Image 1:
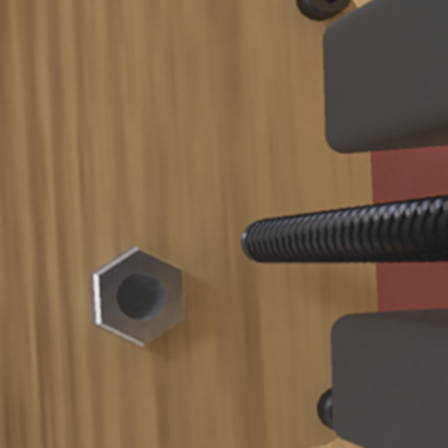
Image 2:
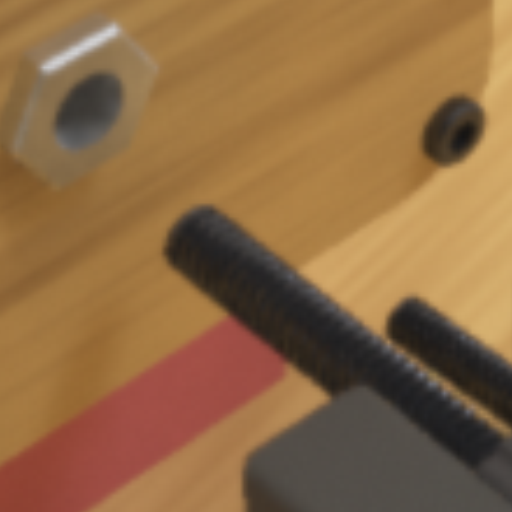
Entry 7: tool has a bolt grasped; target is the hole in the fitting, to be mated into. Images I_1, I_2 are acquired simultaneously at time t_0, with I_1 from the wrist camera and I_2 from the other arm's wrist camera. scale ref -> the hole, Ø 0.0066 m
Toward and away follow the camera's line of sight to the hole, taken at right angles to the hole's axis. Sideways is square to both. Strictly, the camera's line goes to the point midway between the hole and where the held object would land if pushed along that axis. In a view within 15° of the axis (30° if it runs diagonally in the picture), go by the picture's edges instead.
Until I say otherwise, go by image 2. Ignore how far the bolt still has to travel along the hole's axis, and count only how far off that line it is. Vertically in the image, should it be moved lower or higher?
Higher
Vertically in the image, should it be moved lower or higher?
Higher
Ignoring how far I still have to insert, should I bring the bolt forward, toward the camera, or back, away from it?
I should bring it forward.
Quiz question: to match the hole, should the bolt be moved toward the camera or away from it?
Toward it
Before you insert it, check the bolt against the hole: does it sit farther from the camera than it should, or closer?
Farther
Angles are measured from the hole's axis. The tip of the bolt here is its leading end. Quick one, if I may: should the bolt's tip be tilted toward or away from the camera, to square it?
Toward
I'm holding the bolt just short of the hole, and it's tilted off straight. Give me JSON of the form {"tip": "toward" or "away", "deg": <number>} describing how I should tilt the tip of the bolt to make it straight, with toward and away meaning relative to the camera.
{"tip": "toward", "deg": 2}
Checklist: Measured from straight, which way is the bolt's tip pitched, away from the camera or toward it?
The tip is pitched 2° away from the camera.
